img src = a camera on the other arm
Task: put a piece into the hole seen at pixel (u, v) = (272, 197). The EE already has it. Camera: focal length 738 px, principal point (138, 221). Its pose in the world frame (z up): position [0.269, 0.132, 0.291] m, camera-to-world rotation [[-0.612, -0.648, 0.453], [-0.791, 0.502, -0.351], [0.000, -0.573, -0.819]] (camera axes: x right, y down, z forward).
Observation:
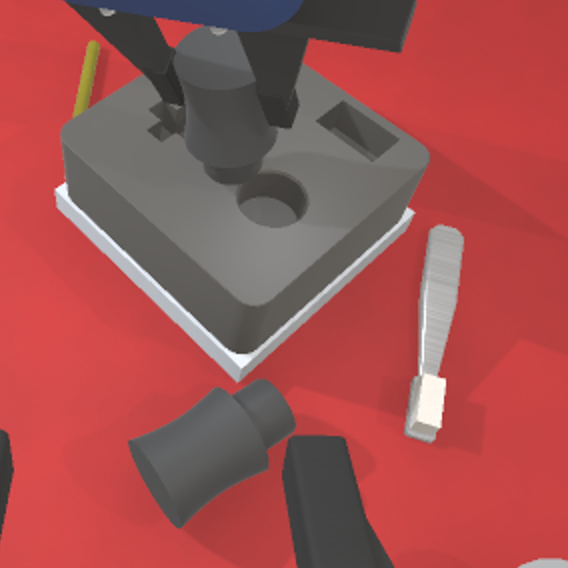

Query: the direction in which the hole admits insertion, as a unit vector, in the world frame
[0.00, 0.00, -1.00]
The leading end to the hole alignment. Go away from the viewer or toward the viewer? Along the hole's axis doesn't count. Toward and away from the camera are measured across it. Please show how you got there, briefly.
Leading end at (232, 163), hole at (272, 197)
Gap along the axis ≈ 6.9 mm
Pushed straight in, it lands at (231, 174)
Its miss has a component of 15.1 px away from the viewer
Scale that way ≈ 1.94 px/mm
Offset = 15.1 / 1.94 = 7.8 mm
So: toward
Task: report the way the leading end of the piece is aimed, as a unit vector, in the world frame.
[-0.13, -0.09, -0.99]
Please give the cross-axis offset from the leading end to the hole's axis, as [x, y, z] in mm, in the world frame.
[-18.9, -5.0, 0.0]
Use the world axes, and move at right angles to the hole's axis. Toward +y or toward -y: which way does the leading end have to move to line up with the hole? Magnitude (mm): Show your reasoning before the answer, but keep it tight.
Move to the right ≈ 17.9 mm, along [-0.79, -0.62, 0.00]
Move away from the viewer ≈ -7.8 mm, along [0.62, -0.79, 0.00]
y: 17.9 × -0.62 + -7.8 × -0.79 = -4.9 mm
So: -y, 4.9 mm
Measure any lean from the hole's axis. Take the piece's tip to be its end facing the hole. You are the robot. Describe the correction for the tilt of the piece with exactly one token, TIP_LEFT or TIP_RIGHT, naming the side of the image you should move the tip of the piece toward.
TIP_LEFT
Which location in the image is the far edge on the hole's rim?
(276, 171)
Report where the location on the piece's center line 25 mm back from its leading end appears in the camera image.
(229, 119)
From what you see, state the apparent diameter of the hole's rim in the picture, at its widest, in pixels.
69 px
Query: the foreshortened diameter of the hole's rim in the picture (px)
53 px
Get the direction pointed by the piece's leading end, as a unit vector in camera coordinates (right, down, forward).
[0.15, 0.60, 0.78]
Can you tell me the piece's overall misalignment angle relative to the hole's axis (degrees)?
9°
